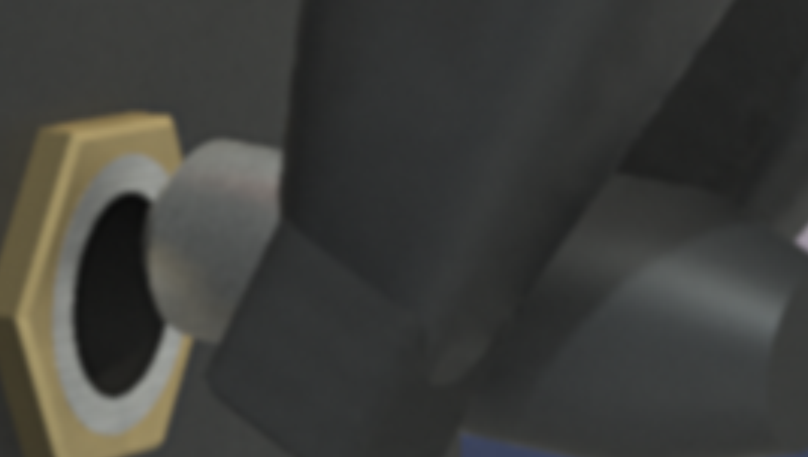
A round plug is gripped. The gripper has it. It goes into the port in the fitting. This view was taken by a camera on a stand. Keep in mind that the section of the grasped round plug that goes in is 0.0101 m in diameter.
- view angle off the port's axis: 62 degrees
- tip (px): [184, 234]
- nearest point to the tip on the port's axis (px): [173, 300]
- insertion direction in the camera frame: [-0.90, -0.09, 0.42]
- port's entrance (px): [122, 294]
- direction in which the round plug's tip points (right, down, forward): [-0.84, -0.16, 0.52]
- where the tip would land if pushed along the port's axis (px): [134, 228]
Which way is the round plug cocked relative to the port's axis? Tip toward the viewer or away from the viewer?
away
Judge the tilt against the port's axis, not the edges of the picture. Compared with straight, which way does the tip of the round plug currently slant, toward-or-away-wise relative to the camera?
Away from the camera
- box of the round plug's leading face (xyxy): [143, 165, 224, 302]
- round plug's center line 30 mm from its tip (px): [698, 336]
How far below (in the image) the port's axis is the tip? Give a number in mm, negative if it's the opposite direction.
-3.4
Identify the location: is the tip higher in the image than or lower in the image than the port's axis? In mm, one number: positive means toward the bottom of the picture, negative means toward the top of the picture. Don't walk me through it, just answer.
-3.4
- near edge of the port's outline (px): [72, 289]
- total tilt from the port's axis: 8 degrees
